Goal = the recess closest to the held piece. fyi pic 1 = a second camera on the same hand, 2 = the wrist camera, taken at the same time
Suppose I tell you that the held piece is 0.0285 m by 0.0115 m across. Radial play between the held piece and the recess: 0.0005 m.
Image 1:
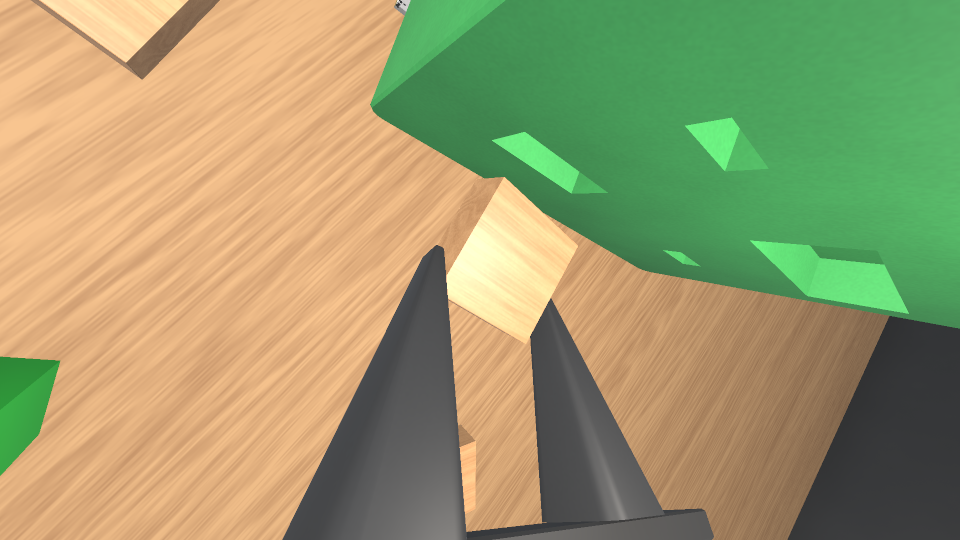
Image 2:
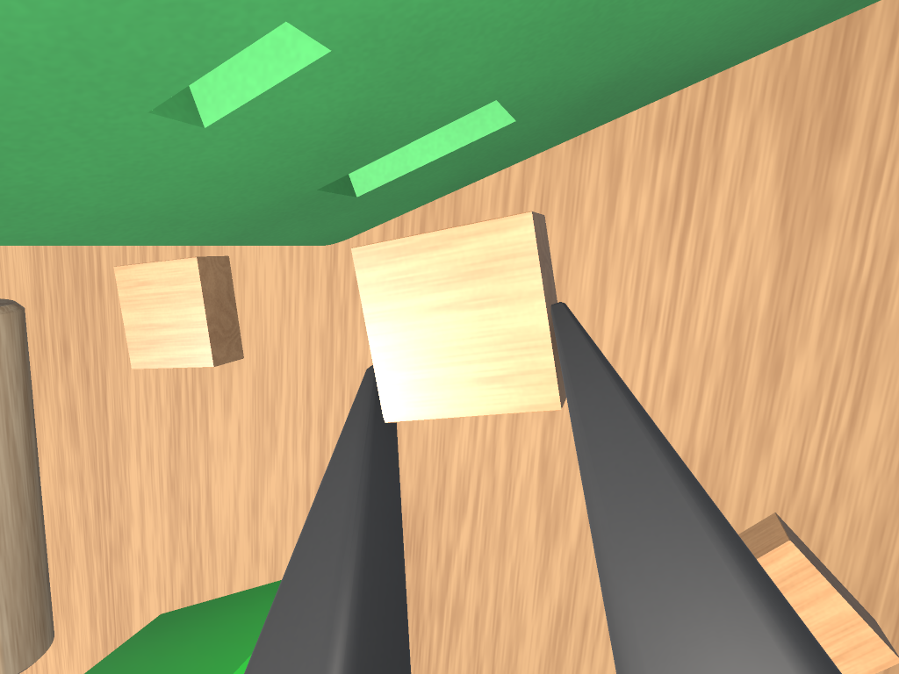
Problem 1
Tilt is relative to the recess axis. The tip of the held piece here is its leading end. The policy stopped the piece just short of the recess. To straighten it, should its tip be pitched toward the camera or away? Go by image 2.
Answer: Its tip should be pitched away from the camera.
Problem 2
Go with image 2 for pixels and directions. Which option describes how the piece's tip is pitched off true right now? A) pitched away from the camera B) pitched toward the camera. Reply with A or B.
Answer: B
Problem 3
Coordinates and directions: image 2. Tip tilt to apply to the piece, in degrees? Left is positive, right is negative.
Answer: +10°
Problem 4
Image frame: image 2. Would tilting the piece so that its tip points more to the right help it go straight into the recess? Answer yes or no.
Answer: no
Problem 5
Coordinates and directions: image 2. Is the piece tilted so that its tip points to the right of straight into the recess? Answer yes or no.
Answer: yes
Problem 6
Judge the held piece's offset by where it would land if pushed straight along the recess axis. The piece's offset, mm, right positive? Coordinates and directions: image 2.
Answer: 0.6 mm
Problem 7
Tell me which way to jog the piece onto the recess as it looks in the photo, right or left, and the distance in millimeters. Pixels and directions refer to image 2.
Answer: Left, 0.6 millimeters
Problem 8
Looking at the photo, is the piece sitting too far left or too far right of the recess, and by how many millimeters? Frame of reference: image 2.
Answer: Too far right, 0.6 mm
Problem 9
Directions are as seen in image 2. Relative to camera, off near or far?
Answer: Far
